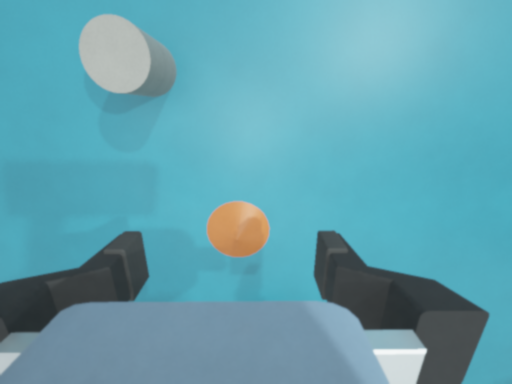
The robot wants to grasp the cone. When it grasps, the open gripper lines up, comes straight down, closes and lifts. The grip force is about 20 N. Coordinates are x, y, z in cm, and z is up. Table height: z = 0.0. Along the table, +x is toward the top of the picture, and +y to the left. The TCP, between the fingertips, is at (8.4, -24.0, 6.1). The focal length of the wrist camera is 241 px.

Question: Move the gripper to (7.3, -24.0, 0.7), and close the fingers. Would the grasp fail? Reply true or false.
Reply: true
